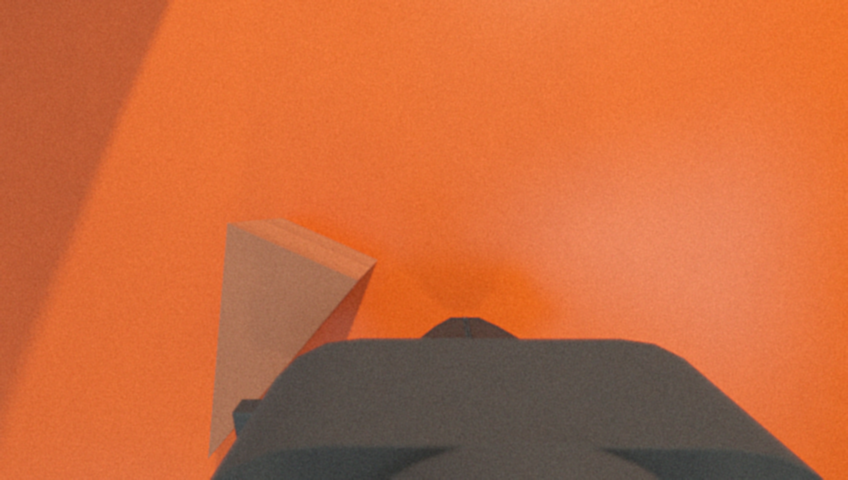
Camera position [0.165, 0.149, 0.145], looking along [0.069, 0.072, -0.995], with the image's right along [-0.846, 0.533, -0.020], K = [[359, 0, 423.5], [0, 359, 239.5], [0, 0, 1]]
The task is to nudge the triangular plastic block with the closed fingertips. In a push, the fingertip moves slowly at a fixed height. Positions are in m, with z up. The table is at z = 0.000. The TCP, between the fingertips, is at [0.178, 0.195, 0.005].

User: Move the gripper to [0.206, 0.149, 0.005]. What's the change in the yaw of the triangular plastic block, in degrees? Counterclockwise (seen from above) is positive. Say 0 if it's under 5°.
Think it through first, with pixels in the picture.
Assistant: The push goes from [464, 322] to [342, 262].
In the picture, it goes mostly left.
The center of mass is at [289, 305]. Projected to the push's height, it's at [303, 295].
The push's line passes above the center of mass.
Pushing left, above the center of mass, turns it counterclockwise.
Answer: 38

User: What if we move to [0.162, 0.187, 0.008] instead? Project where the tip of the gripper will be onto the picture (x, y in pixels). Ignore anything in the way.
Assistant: [490, 284]

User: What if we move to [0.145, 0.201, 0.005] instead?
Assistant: [543, 292]

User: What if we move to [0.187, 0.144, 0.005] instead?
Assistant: [376, 225]
